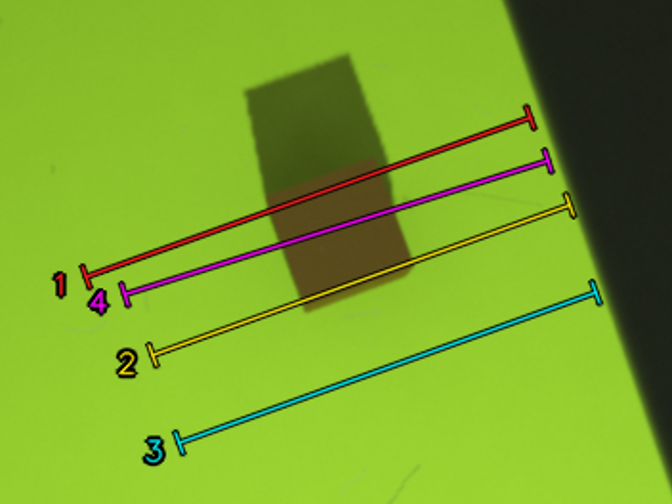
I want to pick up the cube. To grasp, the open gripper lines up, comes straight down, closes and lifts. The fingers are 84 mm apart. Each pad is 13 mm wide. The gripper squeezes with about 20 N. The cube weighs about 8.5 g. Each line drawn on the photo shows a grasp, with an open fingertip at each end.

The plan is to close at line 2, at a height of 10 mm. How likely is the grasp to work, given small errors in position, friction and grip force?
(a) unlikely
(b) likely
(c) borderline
b
